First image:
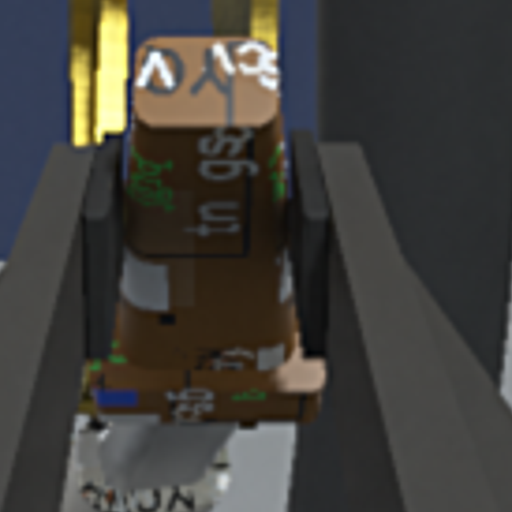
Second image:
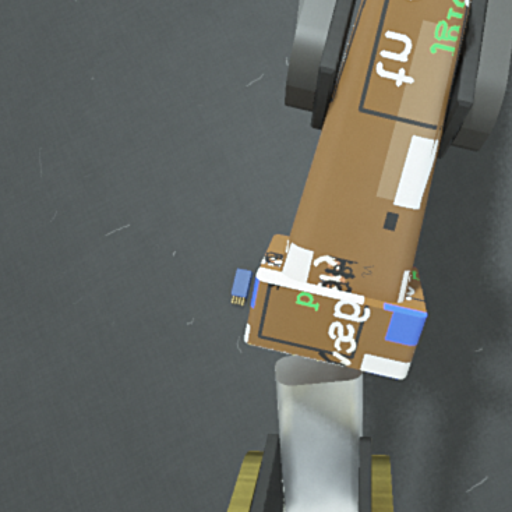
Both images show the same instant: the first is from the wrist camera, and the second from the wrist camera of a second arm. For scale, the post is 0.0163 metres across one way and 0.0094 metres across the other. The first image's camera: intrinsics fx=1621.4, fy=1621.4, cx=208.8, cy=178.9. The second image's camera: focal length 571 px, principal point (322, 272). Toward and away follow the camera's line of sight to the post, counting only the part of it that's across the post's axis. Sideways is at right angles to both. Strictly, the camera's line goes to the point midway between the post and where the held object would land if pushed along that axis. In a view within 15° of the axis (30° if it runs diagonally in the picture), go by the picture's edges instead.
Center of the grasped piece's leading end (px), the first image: (207, 346)
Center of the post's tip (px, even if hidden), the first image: (207, 365)
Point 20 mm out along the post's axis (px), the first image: (246, 300)
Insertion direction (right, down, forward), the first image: [-0.24, 0.50, 0.83]
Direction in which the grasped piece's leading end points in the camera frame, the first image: [0.00, 0.47, 0.88]
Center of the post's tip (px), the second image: (318, 367)
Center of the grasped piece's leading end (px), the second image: (328, 331)
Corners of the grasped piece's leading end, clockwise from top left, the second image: (263, 289), (399, 321), (406, 381), (242, 344)
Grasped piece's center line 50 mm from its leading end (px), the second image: (403, 45)
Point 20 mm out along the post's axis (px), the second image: (315, 272)
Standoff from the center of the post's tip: 7.6 mm
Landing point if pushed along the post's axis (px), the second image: (329, 365)
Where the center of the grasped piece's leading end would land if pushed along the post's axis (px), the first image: (193, 370)

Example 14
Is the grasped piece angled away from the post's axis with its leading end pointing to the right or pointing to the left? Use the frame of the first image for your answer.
Right

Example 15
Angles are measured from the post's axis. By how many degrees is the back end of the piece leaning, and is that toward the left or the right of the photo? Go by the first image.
10.7°, toward the left.

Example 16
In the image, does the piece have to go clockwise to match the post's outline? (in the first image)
No.

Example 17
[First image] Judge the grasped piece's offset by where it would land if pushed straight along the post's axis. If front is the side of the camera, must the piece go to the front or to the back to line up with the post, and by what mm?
To the back, 1.6 mm.

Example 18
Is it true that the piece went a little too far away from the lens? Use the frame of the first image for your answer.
No

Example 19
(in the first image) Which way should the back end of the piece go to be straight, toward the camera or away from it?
Away from the camera, by 9.0°.

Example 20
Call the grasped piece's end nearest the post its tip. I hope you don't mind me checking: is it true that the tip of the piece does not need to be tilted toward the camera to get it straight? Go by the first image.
No
